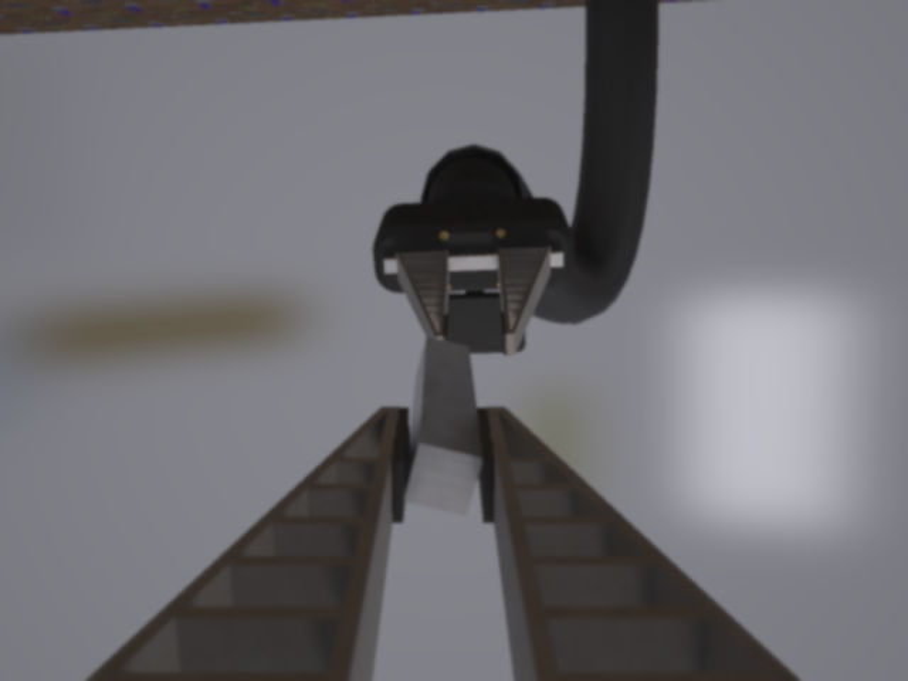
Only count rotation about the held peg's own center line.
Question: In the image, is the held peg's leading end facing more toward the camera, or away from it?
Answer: Away
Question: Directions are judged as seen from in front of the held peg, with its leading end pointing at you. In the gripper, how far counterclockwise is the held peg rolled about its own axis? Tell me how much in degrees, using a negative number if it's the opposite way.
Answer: 14
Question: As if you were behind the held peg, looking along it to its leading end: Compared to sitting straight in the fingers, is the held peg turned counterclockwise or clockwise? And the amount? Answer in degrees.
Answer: 14° clockwise
